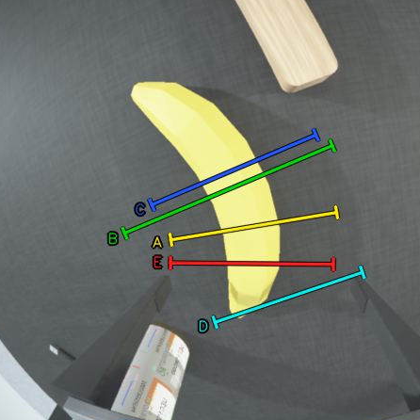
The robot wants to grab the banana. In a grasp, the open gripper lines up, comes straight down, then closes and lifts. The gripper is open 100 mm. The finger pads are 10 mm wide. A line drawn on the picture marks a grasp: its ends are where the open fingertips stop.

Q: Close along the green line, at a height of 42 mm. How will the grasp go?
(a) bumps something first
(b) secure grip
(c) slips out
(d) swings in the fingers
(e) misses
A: e
